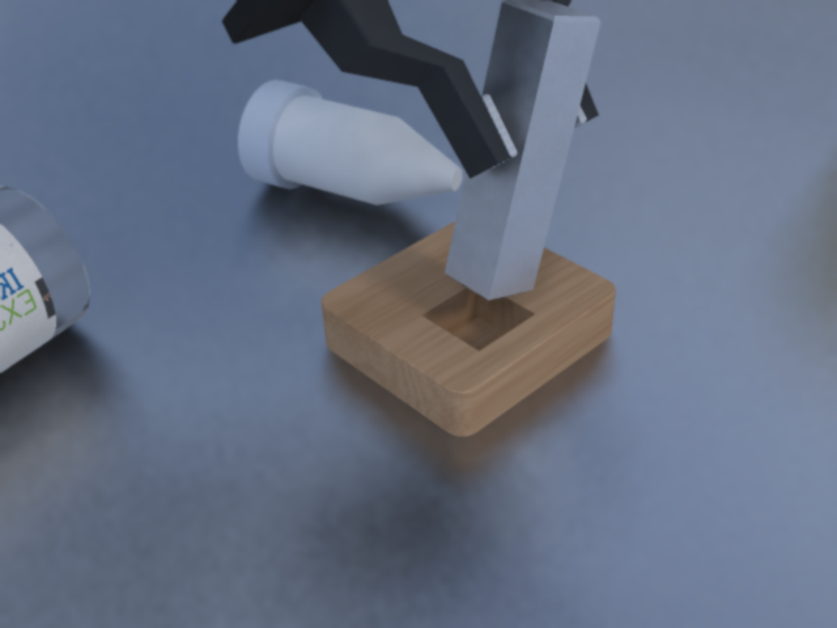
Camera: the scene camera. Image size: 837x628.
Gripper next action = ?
Tilt the held block's top 11.8 degrees left and 12.2 degrees closer to the camera, pivoting on its lower end. Turn it 2.9 degrees counterclockwise, as seen from its top. Move the held block 2.4 mm left and 2.1 mm closer to the camera. Then push it straight in.

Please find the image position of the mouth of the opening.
[478, 314]

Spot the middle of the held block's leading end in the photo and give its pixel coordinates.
[488, 284]

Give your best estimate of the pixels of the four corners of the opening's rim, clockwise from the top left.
[421, 315], [477, 281], [535, 314], [479, 351]

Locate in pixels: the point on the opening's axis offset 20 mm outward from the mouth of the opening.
[478, 248]

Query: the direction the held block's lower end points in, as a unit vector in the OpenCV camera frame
[-0.18, 0.88, 0.43]

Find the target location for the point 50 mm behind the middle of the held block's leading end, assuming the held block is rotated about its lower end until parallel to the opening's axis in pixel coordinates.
[489, 97]

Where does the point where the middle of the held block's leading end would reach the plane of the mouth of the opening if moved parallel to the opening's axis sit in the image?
[488, 309]
